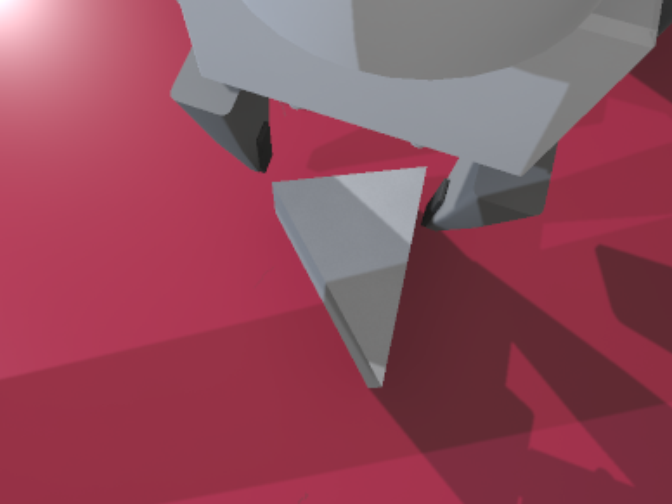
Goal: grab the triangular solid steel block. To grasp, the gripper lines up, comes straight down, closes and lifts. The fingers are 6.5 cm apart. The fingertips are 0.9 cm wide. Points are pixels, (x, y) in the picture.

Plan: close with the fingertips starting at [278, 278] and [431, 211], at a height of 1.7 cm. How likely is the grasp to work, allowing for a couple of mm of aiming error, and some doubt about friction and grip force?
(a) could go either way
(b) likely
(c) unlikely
a
